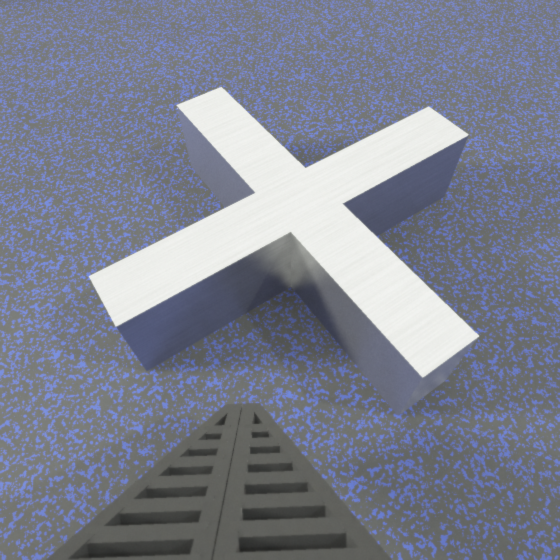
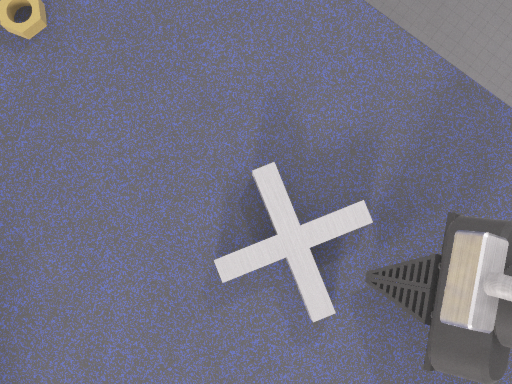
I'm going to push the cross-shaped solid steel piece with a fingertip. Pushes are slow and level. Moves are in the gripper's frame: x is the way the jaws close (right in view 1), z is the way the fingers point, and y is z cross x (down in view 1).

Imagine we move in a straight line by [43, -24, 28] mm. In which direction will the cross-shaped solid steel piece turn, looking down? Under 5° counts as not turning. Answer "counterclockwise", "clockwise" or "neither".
counterclockwise
